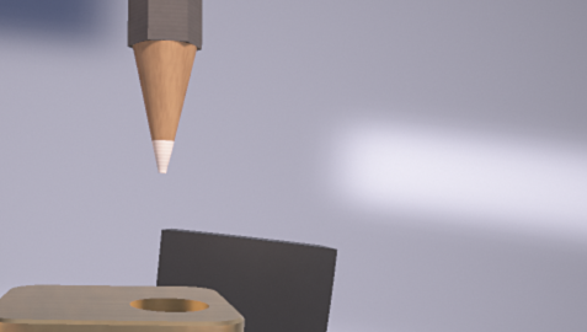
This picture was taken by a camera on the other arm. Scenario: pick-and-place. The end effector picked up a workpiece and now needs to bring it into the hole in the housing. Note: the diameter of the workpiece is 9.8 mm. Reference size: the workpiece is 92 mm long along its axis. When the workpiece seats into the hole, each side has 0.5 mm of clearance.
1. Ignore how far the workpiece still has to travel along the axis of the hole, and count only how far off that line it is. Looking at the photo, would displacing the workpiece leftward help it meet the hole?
No

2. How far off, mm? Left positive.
1.3 mm

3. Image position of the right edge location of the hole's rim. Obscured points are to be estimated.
[209, 305]

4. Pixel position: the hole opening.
[169, 304]

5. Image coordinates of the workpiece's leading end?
[162, 173]

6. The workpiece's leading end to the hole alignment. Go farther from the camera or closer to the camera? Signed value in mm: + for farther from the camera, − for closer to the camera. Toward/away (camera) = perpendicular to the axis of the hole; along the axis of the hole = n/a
1.2

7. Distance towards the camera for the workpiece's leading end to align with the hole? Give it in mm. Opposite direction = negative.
-1.2

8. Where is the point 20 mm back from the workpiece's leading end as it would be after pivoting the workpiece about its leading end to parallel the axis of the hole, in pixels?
[163, 25]

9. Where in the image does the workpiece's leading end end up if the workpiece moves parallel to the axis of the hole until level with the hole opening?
[159, 305]

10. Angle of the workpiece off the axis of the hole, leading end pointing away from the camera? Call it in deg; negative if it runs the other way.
1

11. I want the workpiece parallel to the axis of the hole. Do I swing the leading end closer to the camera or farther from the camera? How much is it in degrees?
closer, 1°

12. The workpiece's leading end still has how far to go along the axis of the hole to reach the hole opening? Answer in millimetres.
17.5 mm
